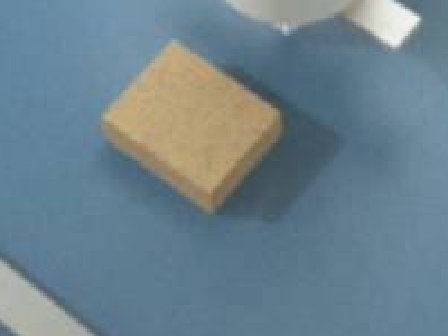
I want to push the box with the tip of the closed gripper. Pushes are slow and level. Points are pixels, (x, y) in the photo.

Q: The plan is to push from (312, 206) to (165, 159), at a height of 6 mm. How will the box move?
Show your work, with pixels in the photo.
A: In the photo, it goes mostly left.
The center of mass is at (192, 125). Projected to the push's height, it's at (192, 130).
The push's line passes below the center of mass.
Pushing left, below the center of mass, turns it clockwise.
Answer: It slides, and turns clockwise by about 25° (seen from above).
